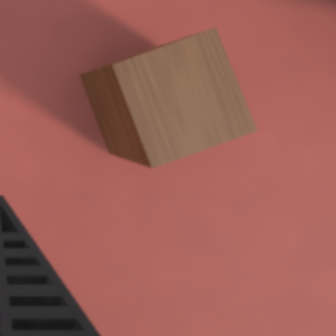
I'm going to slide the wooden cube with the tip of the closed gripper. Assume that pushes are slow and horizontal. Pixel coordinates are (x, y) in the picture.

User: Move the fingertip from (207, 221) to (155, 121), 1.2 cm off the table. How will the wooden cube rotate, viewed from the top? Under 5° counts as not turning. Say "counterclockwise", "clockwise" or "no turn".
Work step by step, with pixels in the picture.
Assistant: In the picture, it goes mostly up.
The center of mass is at (155, 98). Projected to the push's height, it's at (144, 99).
The push's line passes through the center of mass.
Pushing up, through the center of mass, slides it with almost no turn.
Answer: no turn
